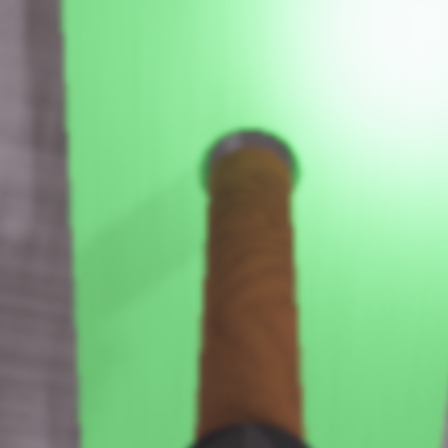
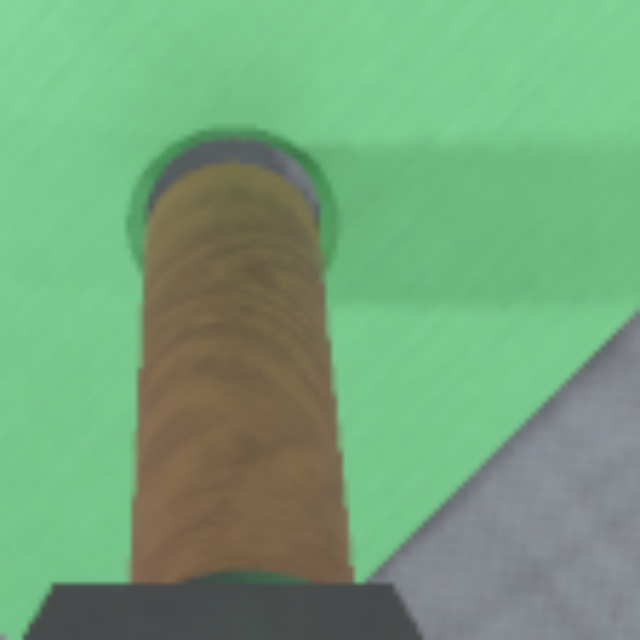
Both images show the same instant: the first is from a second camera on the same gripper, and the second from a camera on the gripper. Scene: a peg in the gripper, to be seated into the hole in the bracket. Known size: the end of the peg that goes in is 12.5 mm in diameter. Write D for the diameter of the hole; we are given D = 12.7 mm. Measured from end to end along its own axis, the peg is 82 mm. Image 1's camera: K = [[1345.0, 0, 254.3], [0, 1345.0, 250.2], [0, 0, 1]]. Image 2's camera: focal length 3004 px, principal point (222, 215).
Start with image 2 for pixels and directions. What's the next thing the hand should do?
It's lined up and straight, so slide it straight in.
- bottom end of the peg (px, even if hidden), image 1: (250, 181)
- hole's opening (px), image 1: (249, 173)
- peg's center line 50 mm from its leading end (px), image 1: (249, 398)
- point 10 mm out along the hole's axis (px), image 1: (250, 207)
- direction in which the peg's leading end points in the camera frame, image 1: [0.00, -0.54, 0.84]
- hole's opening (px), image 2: (233, 225)
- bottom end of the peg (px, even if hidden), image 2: (232, 240)
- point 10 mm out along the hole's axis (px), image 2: (233, 279)
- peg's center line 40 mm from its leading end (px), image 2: (239, 496)
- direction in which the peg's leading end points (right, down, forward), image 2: [-0.01, -0.37, 0.93]
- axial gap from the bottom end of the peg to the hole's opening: 3 mm
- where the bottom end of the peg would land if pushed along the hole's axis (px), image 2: (231, 226)
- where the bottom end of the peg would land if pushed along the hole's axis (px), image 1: (250, 172)
